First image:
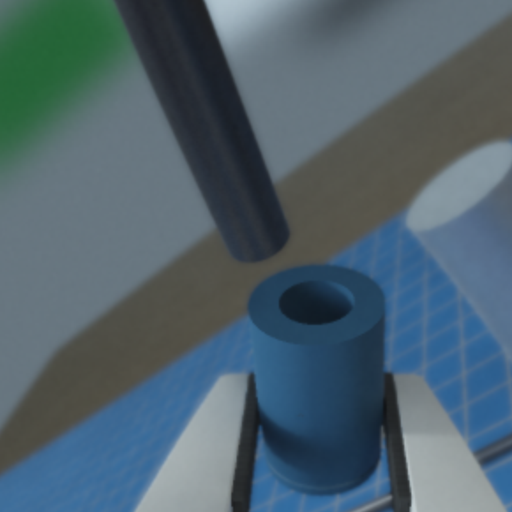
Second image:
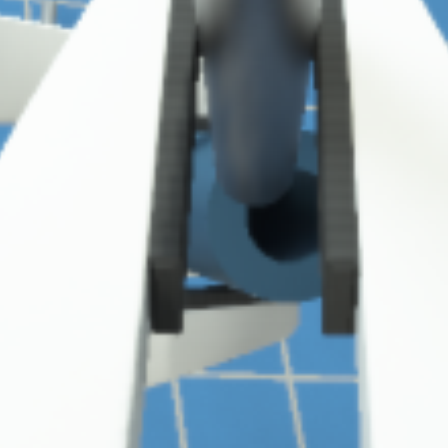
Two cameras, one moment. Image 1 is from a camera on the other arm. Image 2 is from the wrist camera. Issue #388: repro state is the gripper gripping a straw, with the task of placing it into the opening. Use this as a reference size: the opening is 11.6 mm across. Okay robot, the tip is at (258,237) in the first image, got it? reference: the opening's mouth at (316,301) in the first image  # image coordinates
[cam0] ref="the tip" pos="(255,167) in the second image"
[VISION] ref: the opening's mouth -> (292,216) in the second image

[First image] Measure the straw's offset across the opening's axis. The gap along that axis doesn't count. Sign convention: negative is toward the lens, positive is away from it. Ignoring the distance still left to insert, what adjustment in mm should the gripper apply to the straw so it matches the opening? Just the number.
9
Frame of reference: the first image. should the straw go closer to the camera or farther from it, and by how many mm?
farther from the camera, 9 mm
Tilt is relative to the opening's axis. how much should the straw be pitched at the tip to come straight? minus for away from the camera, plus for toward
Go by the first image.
+14°
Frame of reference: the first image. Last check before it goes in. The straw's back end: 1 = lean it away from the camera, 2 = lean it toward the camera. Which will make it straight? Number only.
1
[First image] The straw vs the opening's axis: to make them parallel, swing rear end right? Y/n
yes
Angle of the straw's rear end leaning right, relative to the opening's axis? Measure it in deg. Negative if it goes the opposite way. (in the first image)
-12
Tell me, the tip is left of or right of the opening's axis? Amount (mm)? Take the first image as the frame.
left, 8 mm
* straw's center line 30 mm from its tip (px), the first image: (177,44)
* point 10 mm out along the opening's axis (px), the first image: (314,245)
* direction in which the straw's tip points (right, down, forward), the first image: [0.23, 0.67, 0.70]
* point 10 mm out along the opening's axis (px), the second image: (318,221)
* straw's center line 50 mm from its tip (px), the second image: (256,67)
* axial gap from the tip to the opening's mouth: 17 mm
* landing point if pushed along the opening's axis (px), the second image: (216,163)
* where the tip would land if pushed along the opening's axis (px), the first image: (267,339)
